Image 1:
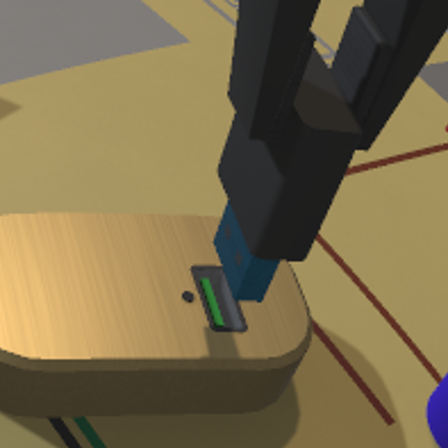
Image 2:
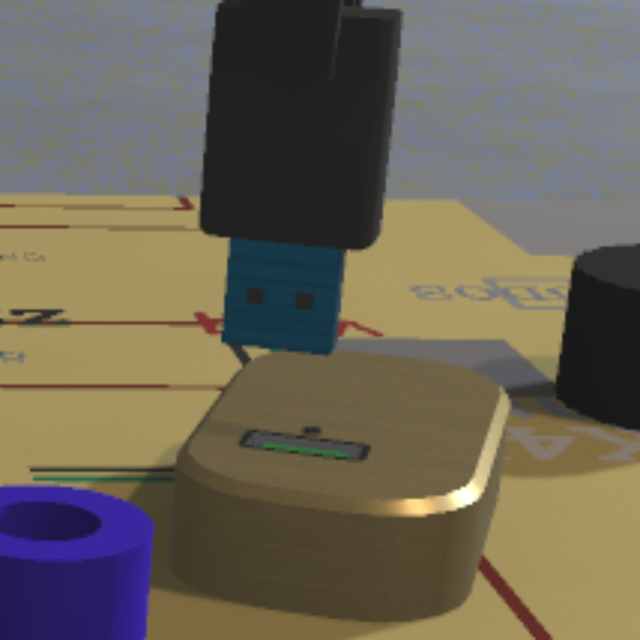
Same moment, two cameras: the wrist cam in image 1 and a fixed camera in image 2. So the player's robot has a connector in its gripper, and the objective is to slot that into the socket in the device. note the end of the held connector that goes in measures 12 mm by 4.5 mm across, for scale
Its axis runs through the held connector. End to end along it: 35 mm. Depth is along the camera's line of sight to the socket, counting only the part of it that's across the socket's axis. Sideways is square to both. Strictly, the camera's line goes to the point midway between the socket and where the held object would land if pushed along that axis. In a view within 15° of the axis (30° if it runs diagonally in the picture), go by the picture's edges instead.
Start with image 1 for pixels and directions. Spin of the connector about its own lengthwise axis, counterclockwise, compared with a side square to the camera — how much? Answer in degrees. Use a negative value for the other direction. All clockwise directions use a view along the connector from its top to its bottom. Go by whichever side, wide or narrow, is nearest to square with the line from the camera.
32

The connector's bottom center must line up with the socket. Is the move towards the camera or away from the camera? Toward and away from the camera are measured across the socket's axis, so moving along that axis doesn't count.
Away

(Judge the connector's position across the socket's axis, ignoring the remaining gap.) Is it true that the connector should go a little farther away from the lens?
Yes

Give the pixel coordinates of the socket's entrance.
(218, 298)

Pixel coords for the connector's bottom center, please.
(237, 271)

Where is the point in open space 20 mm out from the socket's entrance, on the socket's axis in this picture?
(254, 207)

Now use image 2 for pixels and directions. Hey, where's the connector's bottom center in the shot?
(278, 345)

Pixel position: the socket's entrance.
(304, 445)

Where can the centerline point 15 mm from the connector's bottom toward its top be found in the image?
(291, 207)

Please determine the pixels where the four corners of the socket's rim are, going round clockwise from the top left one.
(253, 432), (363, 446), (357, 459), (244, 445)

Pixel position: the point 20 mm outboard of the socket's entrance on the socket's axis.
(322, 265)

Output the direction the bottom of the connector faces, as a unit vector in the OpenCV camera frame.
[-0.03, 0.92, 0.39]

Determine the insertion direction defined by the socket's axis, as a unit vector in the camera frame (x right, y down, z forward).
[-0.03, 0.92, 0.39]

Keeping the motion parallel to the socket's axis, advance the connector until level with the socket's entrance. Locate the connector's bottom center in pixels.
(270, 437)

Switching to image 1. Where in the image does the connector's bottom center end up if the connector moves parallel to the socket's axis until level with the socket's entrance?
(218, 317)

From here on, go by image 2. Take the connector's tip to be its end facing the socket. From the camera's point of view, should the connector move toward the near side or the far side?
Toward the near side.

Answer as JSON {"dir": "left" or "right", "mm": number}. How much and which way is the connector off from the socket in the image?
{"dir": "left", "mm": 3.8}

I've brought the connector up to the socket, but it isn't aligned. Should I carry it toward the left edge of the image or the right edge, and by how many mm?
The right edge, 3.8 mm

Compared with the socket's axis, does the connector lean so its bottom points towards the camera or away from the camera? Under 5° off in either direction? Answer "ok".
ok
